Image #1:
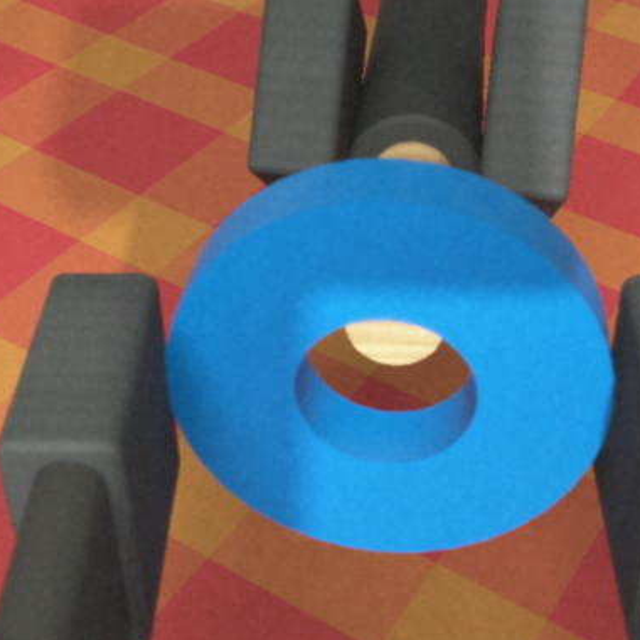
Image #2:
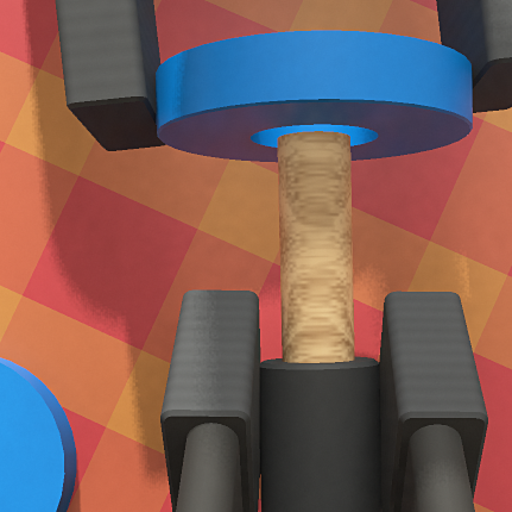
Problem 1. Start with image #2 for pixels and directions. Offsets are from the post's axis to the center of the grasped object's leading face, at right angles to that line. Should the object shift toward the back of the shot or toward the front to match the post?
Toward the front

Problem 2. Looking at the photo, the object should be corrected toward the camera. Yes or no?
Yes

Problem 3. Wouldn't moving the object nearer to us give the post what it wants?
Yes
